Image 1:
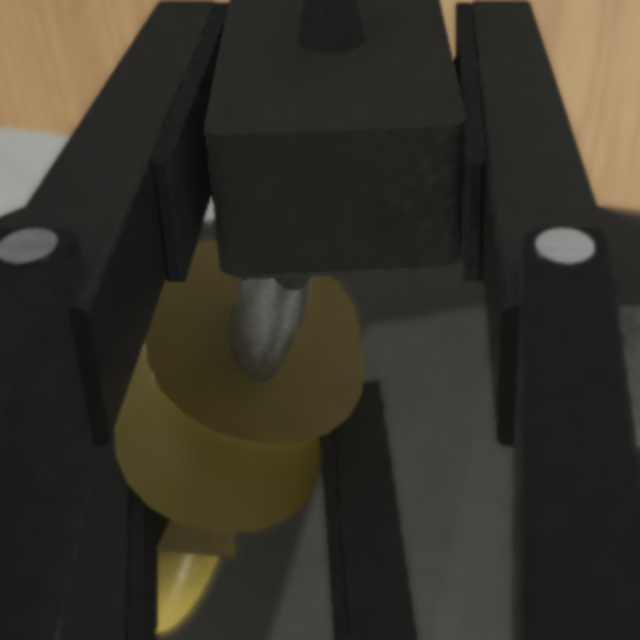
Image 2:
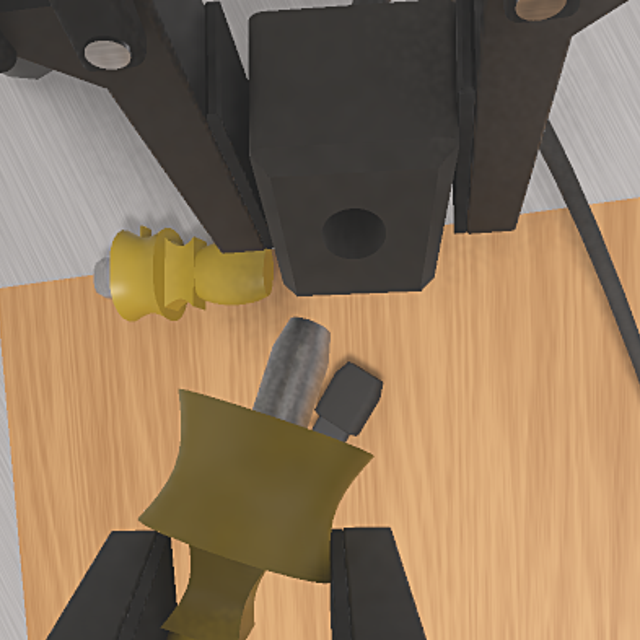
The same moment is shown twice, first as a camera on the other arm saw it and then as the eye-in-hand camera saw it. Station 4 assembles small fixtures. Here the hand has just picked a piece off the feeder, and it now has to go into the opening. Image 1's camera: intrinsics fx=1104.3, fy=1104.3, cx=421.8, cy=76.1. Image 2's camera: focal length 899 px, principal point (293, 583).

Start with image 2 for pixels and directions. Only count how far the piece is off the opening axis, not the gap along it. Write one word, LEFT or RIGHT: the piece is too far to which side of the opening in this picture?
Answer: LEFT
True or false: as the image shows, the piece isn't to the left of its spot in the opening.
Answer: False
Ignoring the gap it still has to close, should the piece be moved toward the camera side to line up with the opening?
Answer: Yes
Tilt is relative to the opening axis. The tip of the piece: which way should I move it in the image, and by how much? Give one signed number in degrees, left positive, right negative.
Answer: 20°
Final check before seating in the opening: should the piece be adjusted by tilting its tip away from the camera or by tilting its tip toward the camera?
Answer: It should be adjusted by tilting its tip 8° away from the camera.
